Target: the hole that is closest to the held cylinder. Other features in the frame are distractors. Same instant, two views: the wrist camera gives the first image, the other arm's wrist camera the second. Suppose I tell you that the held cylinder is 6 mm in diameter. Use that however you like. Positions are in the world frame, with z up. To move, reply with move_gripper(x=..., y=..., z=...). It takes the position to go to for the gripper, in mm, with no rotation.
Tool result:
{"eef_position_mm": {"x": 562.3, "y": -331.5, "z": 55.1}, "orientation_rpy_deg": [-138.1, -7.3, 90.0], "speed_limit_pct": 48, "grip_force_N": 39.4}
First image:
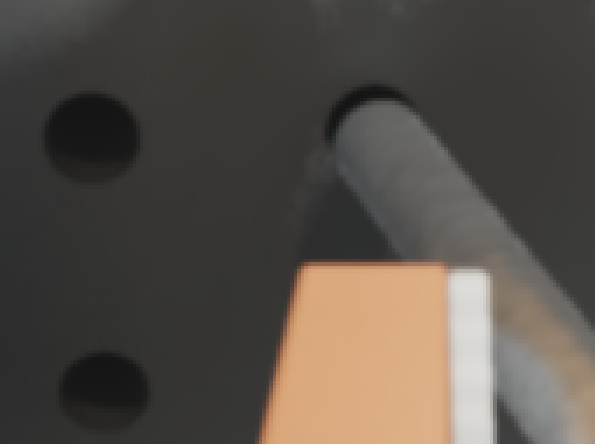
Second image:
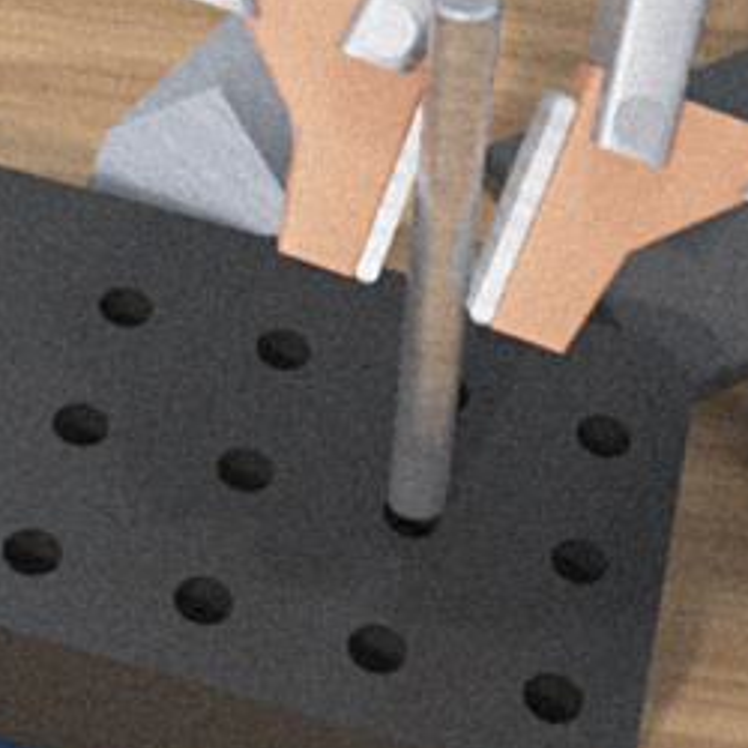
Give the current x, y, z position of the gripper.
{"x": 562.3, "y": -331.5, "z": 55.1}
